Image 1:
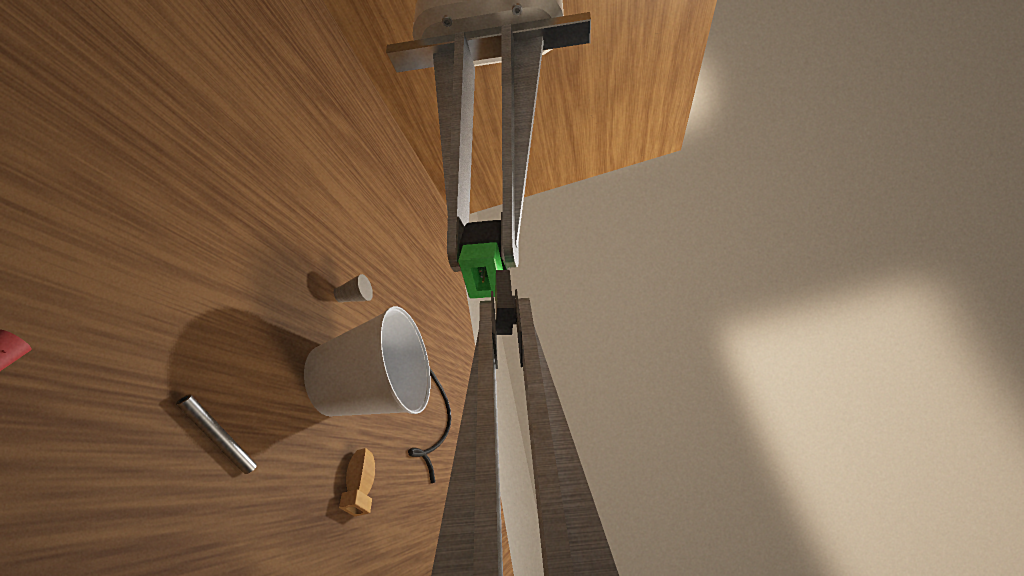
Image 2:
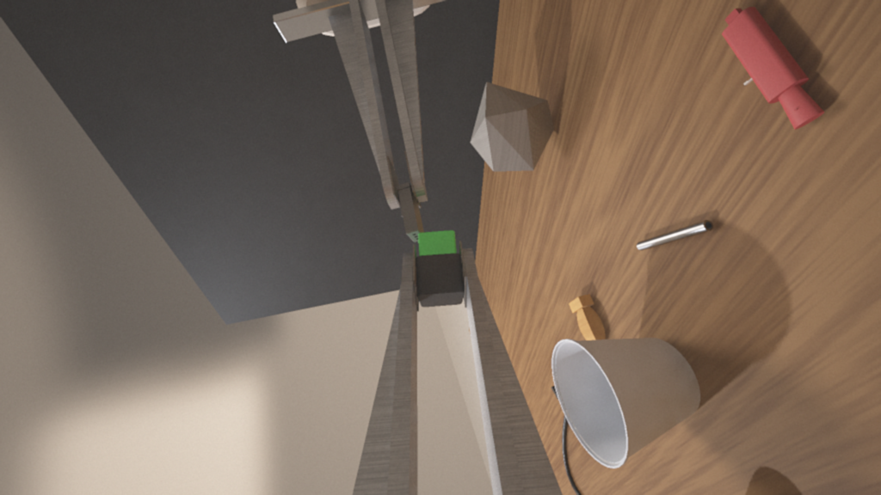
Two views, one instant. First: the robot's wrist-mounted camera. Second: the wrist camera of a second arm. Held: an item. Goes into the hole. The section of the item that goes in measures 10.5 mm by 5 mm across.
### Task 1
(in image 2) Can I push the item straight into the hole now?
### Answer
No. Tilt the item's tail end 8° right, pivoting on its leading end. Roll it 12° counterclockwise, as seen from its tail end. Move the item 8.2 mm right. Then slide it straight in.

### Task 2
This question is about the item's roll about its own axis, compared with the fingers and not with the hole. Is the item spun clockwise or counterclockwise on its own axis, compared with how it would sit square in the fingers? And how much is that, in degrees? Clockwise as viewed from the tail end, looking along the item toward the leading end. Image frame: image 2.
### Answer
Clockwise, 6°

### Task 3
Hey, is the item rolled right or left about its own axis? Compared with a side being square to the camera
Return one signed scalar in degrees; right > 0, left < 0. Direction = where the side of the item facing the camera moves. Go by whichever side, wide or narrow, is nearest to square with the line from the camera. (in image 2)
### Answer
-13
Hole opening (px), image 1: (481, 279)
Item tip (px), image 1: (502, 281)
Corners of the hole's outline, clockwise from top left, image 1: (470, 267), (485, 266), (491, 290), (476, 291)
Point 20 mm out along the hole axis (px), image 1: (473, 316)
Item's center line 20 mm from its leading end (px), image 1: (504, 318)
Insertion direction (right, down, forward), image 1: [0.06, -0.64, 0.76]
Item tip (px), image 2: (416, 236)
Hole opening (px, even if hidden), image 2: (437, 240)
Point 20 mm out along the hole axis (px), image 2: (433, 196)
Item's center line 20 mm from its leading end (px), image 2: (407, 193)
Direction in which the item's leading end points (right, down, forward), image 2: [0.21, 0.91, -0.35]
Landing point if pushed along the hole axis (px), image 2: (416, 242)
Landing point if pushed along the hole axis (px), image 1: (502, 277)
